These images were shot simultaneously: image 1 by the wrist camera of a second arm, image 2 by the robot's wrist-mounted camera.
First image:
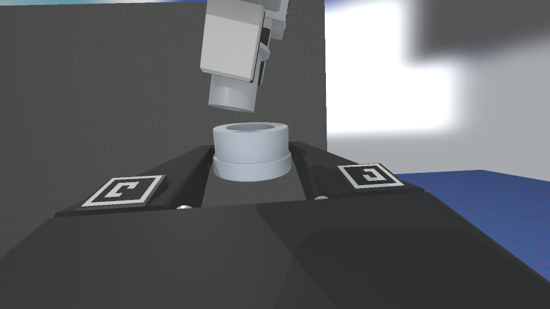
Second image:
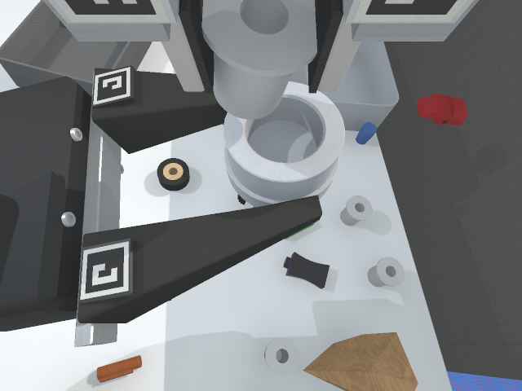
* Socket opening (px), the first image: (251, 126)
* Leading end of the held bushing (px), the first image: (231, 108)
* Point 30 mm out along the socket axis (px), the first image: (248, 68)
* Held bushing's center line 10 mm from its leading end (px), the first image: (234, 88)
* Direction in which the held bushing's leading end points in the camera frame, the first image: [-0.15, 0.98, 0.10]
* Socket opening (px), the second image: (283, 127)
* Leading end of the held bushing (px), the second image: (248, 87)
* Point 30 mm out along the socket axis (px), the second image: (291, 54)
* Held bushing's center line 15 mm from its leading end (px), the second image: (255, 55)
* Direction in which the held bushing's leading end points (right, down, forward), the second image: [-0.17, 0.24, 0.96]
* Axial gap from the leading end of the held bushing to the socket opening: 10 mm
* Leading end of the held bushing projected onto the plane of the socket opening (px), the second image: (249, 109)
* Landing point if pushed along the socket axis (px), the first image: (232, 130)
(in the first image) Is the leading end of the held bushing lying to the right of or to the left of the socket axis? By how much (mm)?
10 mm left
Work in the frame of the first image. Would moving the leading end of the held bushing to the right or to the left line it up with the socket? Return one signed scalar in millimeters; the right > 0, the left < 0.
10
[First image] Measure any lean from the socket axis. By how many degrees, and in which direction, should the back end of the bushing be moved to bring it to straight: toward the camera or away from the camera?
8°, toward the camera
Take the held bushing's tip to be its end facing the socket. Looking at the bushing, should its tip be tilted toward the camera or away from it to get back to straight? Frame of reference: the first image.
away
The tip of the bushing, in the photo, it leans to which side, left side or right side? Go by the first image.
left
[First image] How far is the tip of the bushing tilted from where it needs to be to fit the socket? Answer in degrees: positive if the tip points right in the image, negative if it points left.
-11°
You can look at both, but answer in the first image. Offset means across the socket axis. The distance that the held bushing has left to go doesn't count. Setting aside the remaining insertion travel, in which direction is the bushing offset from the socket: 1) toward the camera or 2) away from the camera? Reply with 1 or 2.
1
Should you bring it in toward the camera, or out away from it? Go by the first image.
Out away from it
